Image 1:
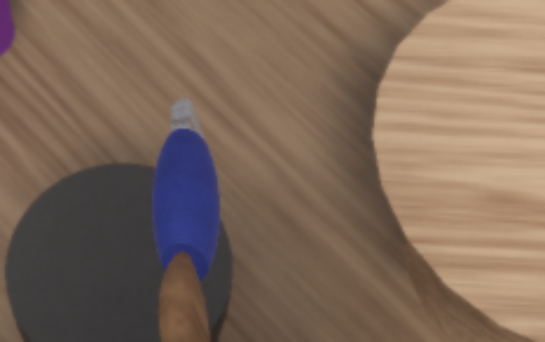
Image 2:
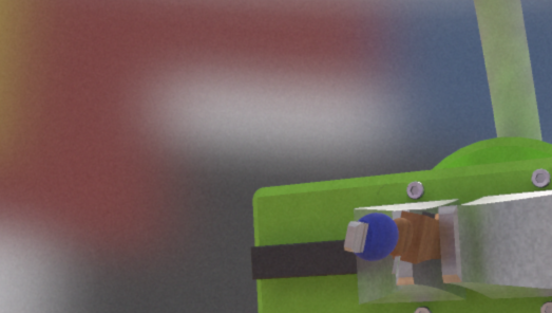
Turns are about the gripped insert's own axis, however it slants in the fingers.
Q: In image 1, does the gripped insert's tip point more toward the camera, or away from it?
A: Away
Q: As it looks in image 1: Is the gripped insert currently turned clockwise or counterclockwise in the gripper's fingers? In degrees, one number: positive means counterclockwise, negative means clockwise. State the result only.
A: 16
